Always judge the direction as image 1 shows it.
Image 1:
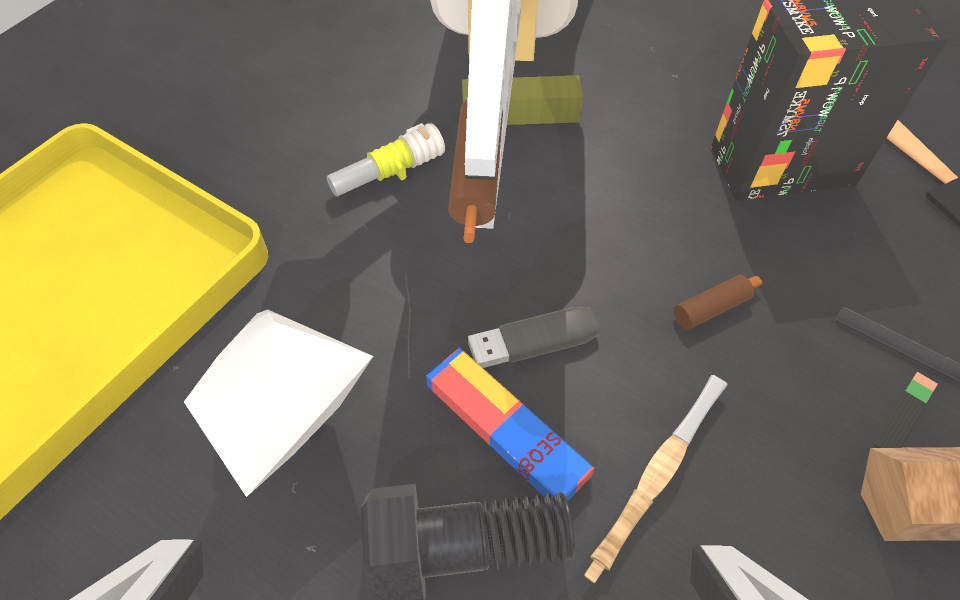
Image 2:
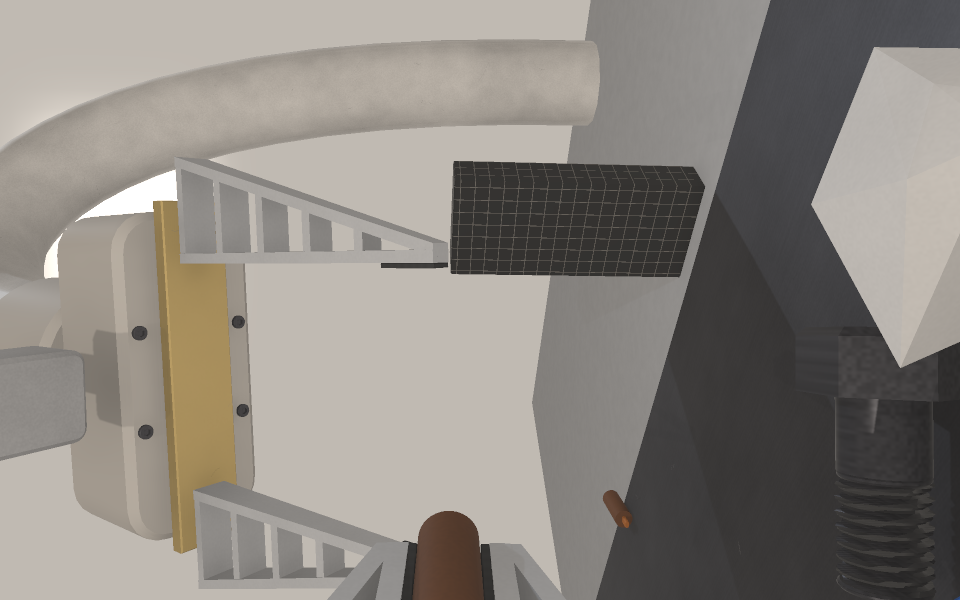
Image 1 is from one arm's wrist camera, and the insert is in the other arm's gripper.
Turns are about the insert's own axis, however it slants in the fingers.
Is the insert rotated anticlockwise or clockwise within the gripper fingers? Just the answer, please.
clockwise
